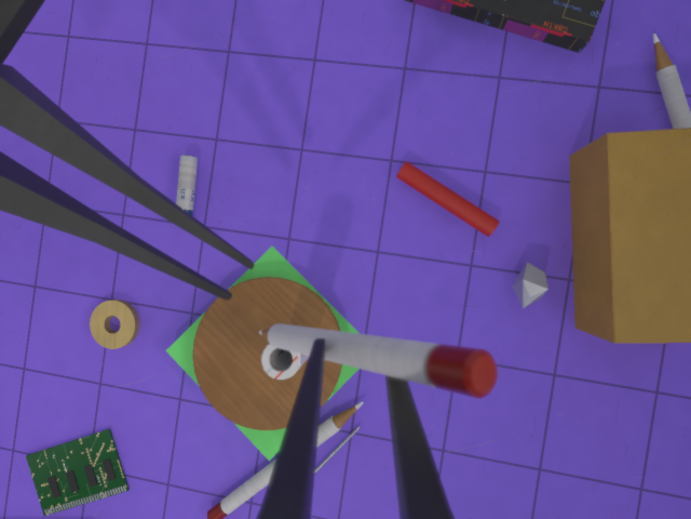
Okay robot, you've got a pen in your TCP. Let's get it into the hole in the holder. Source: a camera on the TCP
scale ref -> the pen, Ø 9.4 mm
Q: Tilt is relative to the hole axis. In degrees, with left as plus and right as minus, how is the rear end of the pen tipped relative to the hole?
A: -32°
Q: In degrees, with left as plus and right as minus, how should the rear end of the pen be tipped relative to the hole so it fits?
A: +32°
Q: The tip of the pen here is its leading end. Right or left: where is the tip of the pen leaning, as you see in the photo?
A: left
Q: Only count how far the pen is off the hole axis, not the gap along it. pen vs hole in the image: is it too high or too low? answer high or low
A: high
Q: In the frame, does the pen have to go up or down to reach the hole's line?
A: It has to go down in the frame.
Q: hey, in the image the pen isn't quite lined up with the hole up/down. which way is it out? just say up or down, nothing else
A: up
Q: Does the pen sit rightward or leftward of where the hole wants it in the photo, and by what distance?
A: Leftward, 8.1 mm
